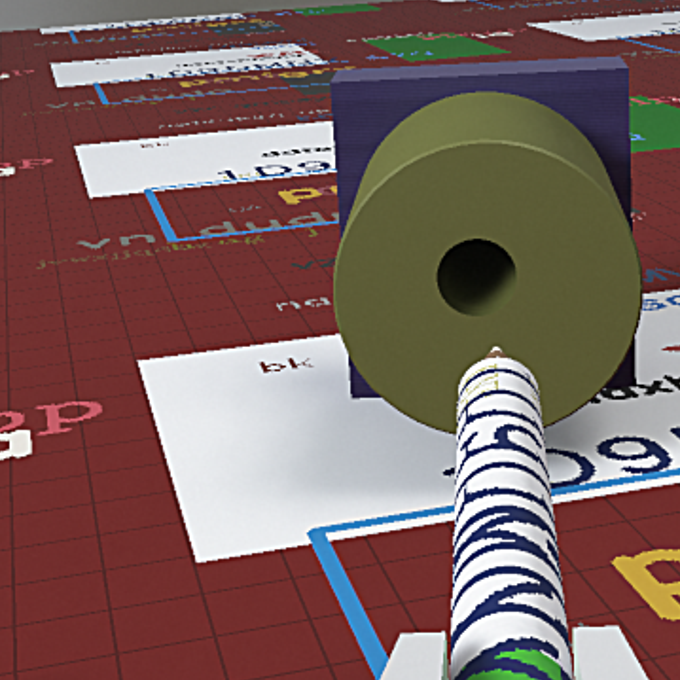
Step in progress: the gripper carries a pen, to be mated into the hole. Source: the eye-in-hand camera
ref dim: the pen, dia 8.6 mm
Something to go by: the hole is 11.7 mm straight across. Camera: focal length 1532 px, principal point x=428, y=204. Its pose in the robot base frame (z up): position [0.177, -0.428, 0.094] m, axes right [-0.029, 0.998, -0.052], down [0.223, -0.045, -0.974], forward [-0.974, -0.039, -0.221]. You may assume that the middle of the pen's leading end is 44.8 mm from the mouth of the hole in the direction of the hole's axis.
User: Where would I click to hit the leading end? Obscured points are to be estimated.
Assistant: x=496, y=350
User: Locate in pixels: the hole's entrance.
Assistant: x=476, y=277
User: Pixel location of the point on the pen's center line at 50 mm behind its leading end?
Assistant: x=505, y=538
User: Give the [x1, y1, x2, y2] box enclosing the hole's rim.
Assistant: [436, 239, 517, 316]
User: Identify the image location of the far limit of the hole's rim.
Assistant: x=477, y=316
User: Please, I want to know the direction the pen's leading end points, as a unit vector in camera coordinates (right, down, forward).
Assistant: [0.03, -0.22, 0.97]
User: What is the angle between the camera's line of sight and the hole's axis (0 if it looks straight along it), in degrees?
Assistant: 16°
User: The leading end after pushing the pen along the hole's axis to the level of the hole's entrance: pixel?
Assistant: x=491, y=252
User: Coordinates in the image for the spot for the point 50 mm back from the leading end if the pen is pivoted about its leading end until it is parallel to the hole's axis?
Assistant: x=505, y=538
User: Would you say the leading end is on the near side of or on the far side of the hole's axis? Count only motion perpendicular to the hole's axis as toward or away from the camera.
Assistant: Near side
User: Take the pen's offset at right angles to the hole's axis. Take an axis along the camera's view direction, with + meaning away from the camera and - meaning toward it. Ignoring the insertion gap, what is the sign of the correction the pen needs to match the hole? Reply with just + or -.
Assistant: +
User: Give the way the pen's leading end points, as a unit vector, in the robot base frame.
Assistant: [-1.00, 0.00, 0.00]
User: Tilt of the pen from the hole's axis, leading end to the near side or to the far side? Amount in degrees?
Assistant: 0°
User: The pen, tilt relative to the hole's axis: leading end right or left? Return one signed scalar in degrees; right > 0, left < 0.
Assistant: 0
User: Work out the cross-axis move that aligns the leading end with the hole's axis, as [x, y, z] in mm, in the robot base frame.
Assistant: [0.0, -2.3, -3.7]
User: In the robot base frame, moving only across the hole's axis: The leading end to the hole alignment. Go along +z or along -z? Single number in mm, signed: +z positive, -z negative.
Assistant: -3.7
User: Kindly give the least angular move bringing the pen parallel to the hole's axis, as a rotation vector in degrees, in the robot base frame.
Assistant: [0, 0, 0]
